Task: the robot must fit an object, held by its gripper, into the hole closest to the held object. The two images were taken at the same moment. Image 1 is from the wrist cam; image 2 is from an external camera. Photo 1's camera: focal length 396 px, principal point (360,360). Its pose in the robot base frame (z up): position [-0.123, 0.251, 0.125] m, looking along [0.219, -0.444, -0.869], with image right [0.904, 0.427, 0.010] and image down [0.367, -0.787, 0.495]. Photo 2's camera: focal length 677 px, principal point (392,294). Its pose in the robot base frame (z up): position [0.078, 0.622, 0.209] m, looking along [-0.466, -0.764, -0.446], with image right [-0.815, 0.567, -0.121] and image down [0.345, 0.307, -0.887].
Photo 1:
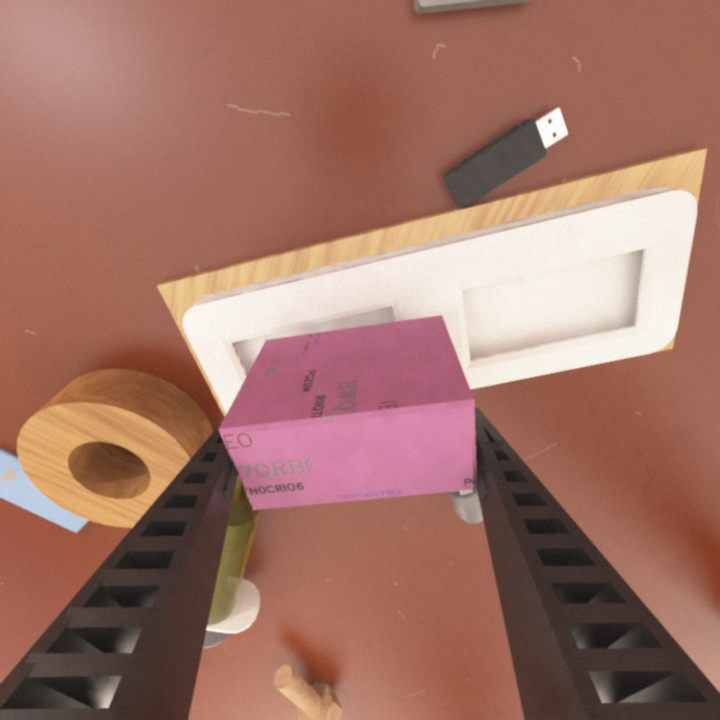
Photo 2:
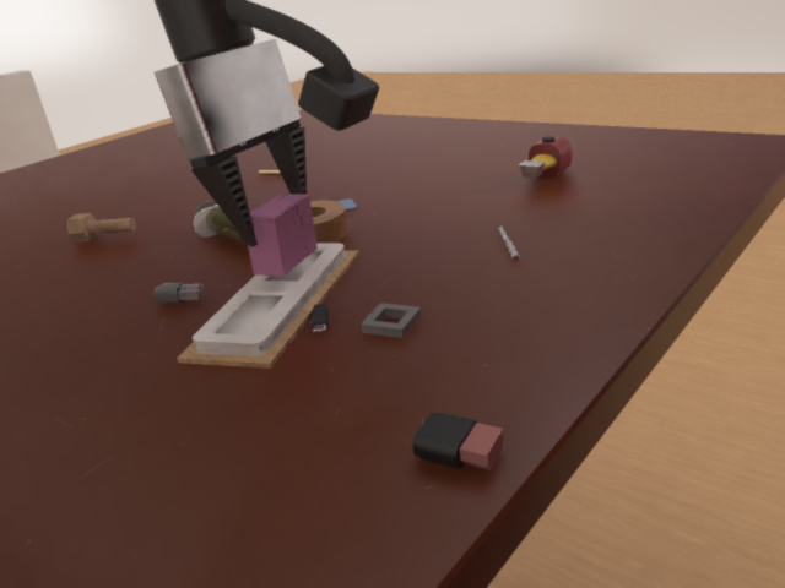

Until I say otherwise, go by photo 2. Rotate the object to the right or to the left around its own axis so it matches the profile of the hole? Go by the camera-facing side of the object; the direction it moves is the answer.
Right
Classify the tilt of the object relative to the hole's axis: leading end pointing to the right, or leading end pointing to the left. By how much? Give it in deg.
Left, 2°
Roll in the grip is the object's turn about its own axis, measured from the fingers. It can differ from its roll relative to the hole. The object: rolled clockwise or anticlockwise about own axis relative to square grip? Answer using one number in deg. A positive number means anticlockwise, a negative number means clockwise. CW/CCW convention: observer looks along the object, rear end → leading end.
+10
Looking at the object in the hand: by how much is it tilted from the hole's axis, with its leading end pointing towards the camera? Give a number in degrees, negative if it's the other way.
+1
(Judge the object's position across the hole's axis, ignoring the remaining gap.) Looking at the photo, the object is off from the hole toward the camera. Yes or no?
Yes
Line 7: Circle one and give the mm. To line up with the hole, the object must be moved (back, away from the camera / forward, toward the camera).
Back, away from the camera, 11.7 mm
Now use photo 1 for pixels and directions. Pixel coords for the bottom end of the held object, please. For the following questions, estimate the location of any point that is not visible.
(358,362)
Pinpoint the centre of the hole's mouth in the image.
(320,360)
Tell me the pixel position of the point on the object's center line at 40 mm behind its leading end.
(352,452)
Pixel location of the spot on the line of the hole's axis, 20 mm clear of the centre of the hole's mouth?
(315,395)
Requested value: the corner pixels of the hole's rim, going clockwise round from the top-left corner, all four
(229,344), (392,307), (407,376), (258,407)
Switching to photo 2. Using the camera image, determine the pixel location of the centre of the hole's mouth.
(295,263)
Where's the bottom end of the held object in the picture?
(286,261)
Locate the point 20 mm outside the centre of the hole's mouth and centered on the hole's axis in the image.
(289,239)
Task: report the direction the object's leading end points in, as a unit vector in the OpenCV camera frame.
[0.10, 0.90, 0.42]
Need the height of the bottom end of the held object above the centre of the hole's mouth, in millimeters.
7.6 mm
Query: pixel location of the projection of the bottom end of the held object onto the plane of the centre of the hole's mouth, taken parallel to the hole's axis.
(288,271)
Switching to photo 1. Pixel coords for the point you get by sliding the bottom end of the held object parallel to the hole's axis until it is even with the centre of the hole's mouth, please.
(358,350)
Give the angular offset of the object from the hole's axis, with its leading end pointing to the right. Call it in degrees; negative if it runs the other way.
+2
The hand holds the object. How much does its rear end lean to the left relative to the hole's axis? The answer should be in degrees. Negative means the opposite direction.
+2
